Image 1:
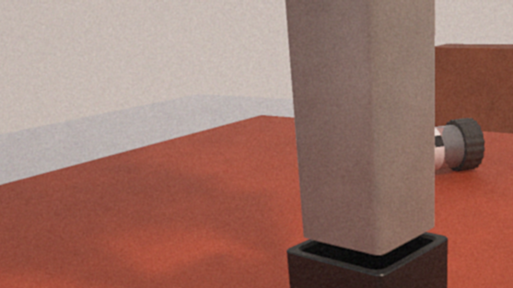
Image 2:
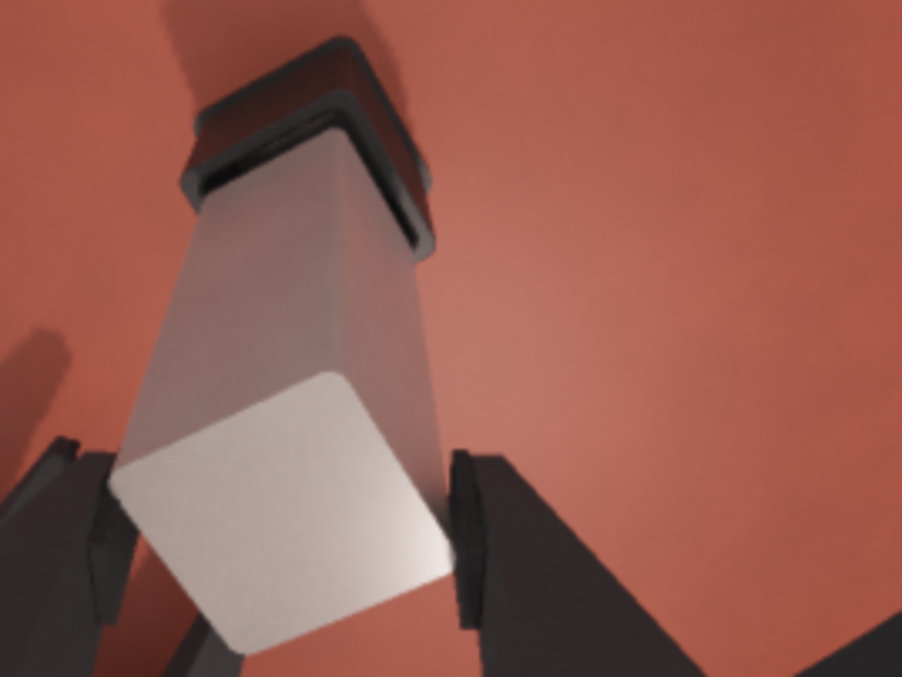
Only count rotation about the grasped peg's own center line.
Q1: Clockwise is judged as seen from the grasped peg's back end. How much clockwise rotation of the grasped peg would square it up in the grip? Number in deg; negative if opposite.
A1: 29
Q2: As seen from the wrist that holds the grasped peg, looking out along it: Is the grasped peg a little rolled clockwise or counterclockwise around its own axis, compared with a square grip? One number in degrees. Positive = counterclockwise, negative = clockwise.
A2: 29
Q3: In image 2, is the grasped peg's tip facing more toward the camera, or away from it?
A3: Away
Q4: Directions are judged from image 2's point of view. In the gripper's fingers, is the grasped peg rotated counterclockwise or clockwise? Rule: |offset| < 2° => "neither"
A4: Counterclockwise
